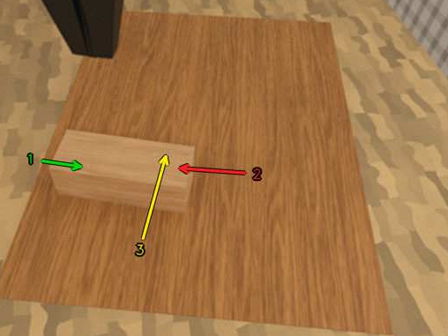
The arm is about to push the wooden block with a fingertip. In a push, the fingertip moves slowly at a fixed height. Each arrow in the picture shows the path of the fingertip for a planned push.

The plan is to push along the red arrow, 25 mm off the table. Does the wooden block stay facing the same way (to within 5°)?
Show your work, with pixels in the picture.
The push goes from (244, 172) to (180, 168).
In the picture, it goes mostly left.
The center of mass is at (125, 170). Projected to the push's height, it's at (123, 162).
The push's line passes through the center of mass.
Pushing left, through the center of mass, slides it with almost no turn.
Answer: Yes
